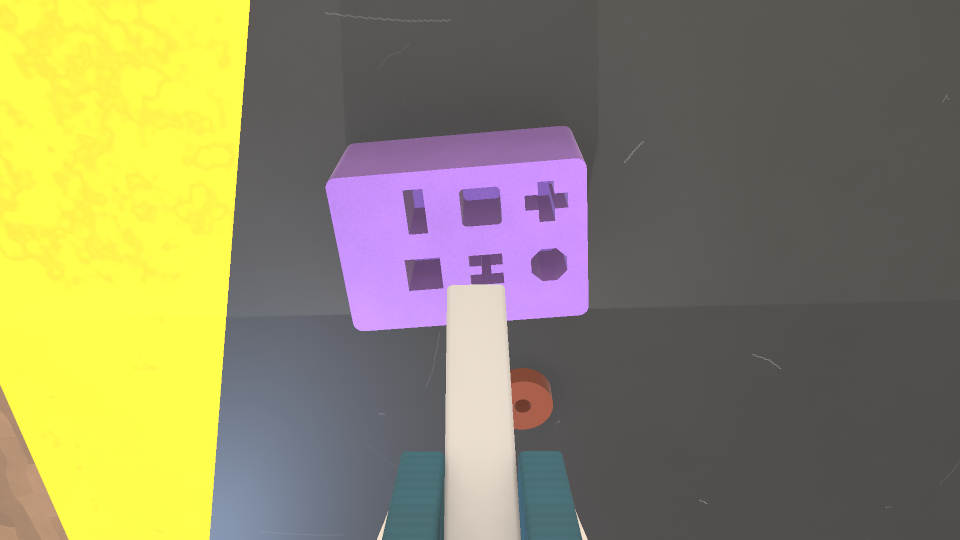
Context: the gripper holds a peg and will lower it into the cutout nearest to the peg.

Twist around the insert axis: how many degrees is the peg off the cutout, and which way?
4.6°, clockwise
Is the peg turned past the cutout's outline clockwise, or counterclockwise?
clockwise
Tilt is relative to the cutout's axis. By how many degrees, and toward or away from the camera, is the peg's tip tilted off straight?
19.7 degrees, toward the camera.
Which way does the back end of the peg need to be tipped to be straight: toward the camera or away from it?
The back end needs to be tipped toward the camera.
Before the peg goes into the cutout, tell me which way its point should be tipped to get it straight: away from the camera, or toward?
Away
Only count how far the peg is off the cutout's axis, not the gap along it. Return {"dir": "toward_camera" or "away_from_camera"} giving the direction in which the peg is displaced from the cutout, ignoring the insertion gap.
{"dir": "toward_camera"}
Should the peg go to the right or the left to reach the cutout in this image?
The right
